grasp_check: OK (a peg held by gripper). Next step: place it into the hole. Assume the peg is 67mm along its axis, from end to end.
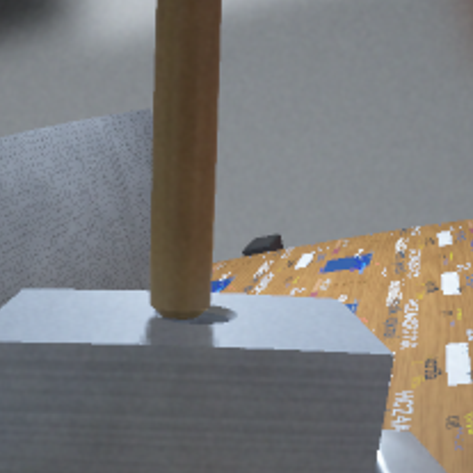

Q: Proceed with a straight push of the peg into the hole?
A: Not yet. Move the peg 1.7 mm right and 1.3 mm to the far side. Then push it straight in.
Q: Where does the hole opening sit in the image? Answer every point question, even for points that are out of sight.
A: (195, 313)
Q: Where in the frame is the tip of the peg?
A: (179, 314)
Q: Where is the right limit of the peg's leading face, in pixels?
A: (199, 315)
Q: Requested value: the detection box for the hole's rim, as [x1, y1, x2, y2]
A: [161, 304, 230, 322]
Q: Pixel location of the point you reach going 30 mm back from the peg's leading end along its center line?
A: (188, 21)
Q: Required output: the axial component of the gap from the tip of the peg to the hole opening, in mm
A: 0.2 mm
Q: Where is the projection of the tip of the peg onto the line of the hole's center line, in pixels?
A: (195, 311)
